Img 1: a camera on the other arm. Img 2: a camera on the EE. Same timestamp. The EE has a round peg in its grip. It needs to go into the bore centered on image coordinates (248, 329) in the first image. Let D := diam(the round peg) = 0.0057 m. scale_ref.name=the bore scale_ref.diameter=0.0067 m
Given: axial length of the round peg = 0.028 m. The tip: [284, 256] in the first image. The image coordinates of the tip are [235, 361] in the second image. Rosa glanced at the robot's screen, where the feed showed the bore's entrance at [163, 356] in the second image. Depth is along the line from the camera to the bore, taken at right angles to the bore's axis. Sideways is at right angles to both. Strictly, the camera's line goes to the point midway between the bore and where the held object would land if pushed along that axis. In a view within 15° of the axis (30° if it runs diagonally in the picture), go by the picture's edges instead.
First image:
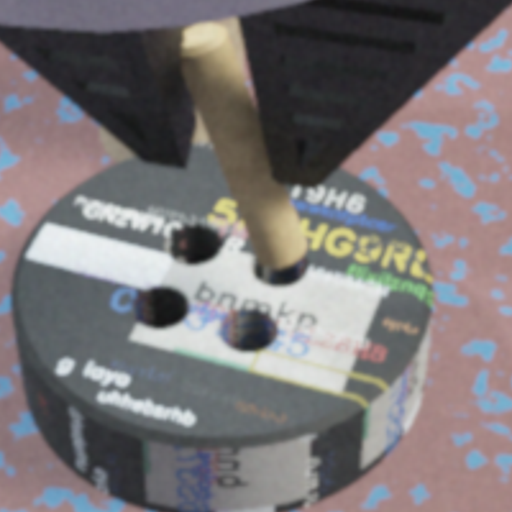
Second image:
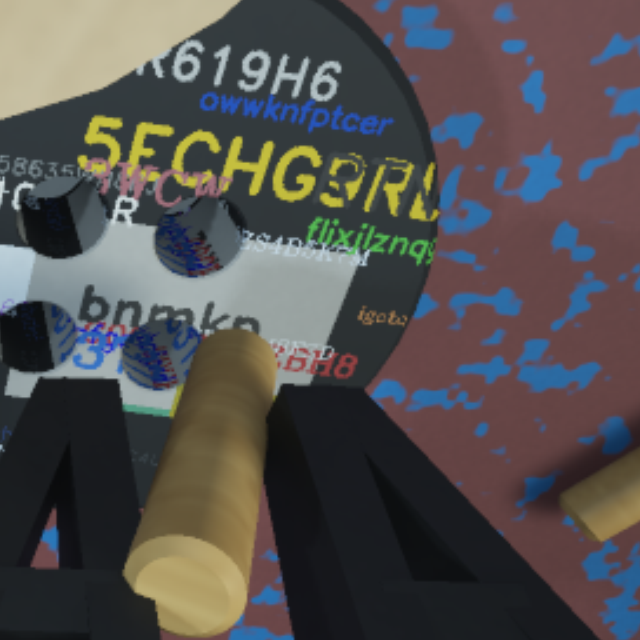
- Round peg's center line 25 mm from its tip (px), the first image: [208, 63]
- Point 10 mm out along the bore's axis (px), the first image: [248, 267]
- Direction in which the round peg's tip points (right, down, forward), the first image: [0.28, 0.77, 0.58]
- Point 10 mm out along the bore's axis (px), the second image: [189, 428]
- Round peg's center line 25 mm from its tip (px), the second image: [190, 556]
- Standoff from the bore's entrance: 7.9 mm
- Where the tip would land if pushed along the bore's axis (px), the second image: [209, 309]
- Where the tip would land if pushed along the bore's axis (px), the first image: [283, 305]
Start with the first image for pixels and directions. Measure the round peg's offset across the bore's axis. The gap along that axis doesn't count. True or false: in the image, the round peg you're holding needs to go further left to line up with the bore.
True
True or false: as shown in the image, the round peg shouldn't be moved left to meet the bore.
False
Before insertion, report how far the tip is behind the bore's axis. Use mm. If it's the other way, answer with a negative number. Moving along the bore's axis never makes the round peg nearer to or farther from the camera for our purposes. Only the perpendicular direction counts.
3.7
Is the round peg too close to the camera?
No.
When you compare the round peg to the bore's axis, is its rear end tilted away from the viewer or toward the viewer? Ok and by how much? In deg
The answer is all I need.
Away, 10.3°
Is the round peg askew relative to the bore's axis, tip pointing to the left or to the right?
Right
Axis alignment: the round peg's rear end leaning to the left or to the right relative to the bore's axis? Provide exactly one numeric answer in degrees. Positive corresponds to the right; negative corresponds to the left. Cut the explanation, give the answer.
-18.3
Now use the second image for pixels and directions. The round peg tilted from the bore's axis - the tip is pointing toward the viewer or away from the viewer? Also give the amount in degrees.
Away, 15.0°
